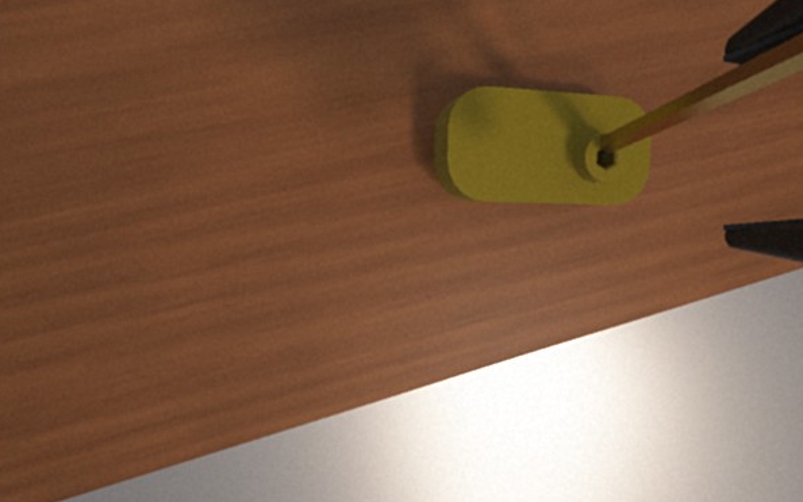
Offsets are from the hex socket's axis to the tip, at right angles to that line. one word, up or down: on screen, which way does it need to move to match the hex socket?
down
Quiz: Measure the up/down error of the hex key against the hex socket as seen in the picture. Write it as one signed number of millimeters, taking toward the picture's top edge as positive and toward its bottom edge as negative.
+4 mm
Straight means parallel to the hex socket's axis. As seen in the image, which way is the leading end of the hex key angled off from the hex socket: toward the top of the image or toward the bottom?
bottom
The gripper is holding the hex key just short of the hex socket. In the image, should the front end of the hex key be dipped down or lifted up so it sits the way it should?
up
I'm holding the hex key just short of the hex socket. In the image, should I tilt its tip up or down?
Up
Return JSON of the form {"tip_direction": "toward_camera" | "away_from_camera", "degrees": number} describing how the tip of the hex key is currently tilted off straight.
{"tip_direction": "away_from_camera", "degrees": 4}
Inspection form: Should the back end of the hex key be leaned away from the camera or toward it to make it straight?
The back end should be leaned 4° away from the camera.
